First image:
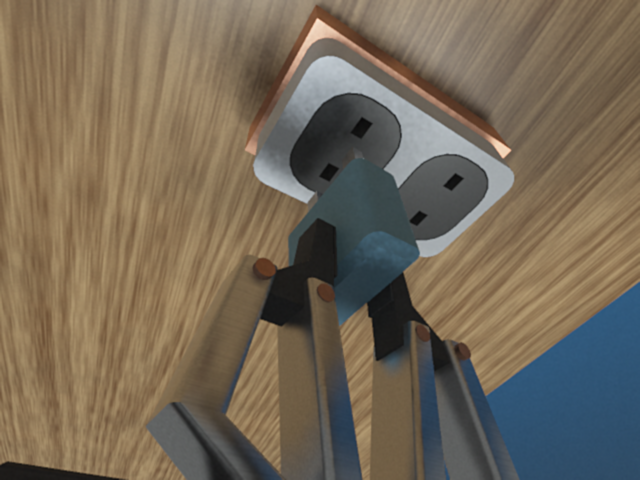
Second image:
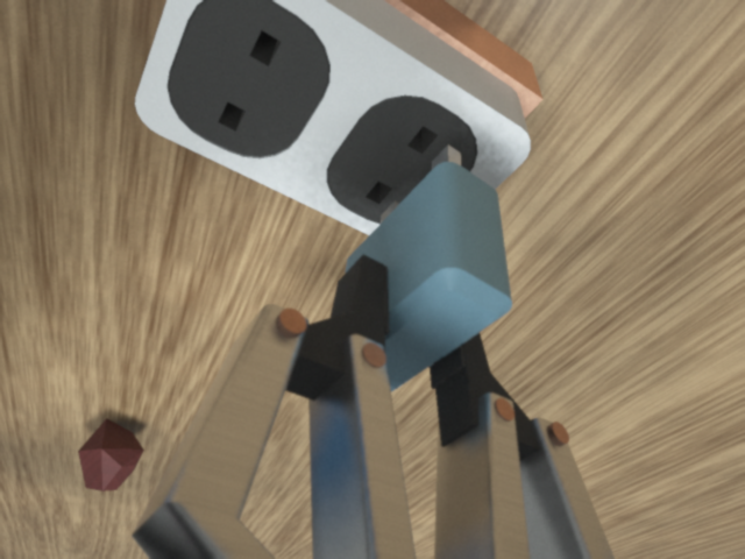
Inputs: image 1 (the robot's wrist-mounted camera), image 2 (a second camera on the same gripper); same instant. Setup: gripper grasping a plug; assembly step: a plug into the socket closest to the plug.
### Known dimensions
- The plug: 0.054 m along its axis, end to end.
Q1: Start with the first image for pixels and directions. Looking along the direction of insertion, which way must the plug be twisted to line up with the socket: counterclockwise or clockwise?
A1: counterclockwise
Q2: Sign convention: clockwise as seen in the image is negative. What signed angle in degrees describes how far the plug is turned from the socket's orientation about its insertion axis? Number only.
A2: -2
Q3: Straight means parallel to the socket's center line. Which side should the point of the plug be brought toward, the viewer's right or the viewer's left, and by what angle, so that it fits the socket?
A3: The viewer's right, 2°
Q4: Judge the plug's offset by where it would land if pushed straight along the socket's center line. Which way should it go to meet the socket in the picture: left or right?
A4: Right
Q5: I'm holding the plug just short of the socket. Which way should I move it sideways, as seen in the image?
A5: Right.
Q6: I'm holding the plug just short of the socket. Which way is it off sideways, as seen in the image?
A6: Left.
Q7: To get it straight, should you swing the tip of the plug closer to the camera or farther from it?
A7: farther
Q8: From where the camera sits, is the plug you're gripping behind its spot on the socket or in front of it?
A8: Behind
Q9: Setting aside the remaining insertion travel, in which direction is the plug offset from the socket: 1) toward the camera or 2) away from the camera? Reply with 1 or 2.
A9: 2
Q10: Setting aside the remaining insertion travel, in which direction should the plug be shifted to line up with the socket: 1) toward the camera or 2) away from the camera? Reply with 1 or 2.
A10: 1
